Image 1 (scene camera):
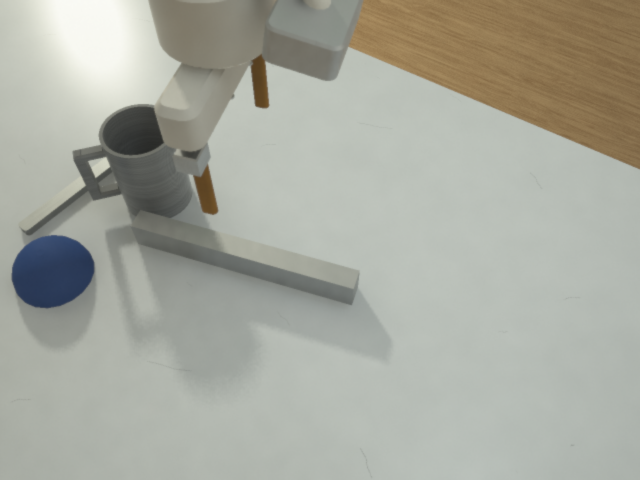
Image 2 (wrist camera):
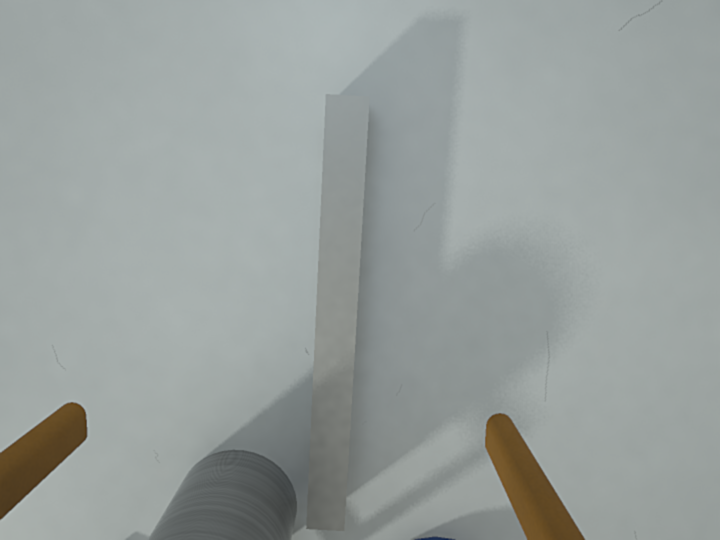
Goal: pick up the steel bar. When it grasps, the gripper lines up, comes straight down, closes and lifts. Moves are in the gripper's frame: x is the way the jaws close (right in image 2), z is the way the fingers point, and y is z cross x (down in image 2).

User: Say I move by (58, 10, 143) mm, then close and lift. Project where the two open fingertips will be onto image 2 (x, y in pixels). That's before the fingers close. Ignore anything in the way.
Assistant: (335, 322) and (532, 327)

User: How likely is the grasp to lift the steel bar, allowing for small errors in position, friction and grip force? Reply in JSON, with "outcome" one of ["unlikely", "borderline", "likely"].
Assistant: {"outcome": "unlikely"}

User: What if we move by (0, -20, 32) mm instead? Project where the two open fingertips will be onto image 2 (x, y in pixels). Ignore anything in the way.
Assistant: (137, 319) and (467, 327)

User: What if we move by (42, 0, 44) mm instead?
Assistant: (272, 369) and (576, 376)

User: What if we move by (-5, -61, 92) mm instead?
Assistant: (178, 184) and (431, 191)
